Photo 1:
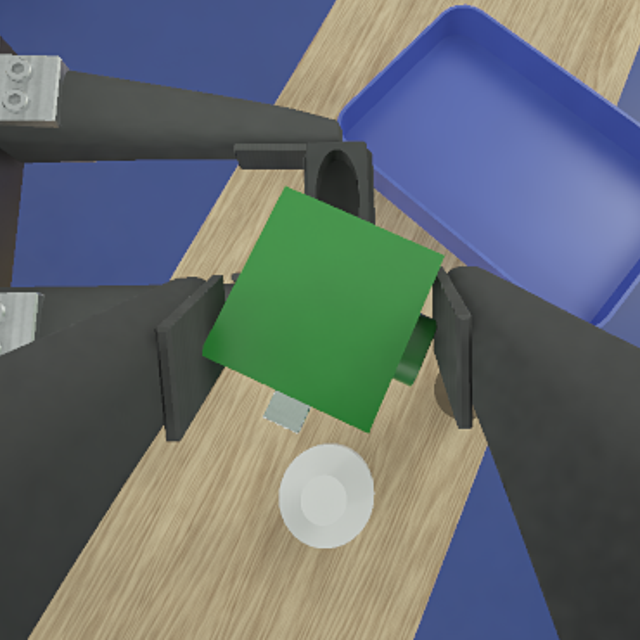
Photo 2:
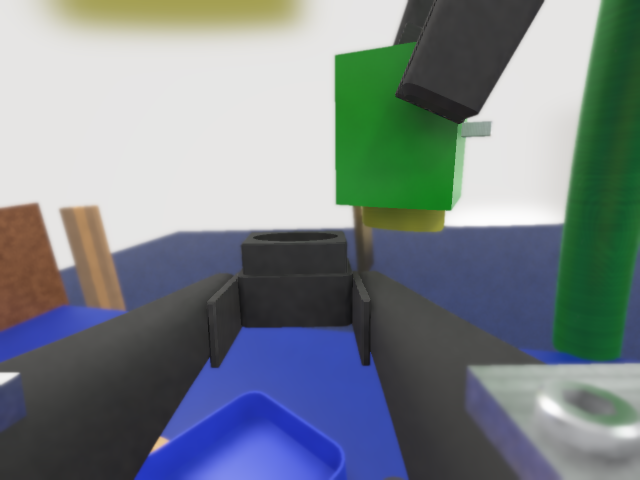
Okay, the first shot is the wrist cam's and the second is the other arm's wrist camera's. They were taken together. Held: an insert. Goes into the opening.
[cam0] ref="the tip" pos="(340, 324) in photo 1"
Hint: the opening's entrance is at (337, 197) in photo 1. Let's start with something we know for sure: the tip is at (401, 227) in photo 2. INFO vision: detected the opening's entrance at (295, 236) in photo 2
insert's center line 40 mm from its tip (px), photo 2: (407, 74)
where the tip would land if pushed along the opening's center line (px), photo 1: (340, 325)
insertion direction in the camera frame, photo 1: [-0.01, 0.24, 0.97]

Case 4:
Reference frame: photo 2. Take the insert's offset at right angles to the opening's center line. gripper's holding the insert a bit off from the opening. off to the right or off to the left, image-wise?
to the right

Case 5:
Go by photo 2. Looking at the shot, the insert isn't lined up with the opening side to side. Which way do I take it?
Left

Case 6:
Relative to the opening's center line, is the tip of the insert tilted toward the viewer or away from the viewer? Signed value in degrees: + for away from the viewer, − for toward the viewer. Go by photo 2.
0
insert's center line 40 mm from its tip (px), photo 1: (326, 305)

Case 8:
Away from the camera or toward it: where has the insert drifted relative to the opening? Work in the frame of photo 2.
Away from it

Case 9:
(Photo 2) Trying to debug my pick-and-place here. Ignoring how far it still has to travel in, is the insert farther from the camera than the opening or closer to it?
Farther

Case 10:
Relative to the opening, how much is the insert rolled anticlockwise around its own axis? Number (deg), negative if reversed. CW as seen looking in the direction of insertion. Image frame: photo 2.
-26
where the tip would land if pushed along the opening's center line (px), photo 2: (400, 234)

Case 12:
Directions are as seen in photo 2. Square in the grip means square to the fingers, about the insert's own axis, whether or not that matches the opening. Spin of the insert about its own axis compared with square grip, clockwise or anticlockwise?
clockwise
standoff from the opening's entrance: 2 mm
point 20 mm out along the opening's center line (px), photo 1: (331, 170)

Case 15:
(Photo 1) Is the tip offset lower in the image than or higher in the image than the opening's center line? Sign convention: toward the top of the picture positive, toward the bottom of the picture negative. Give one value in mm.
-30

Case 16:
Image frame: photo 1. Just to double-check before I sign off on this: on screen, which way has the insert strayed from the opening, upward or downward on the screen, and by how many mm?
Downward, 30 mm
